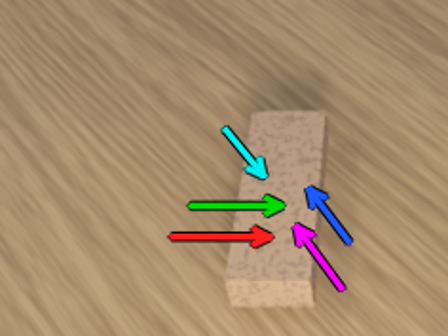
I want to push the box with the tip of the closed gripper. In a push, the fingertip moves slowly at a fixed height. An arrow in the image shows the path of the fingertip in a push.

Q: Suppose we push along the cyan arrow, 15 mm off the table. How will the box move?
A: It slides, and turns clockwise by about 10° (seen from above).
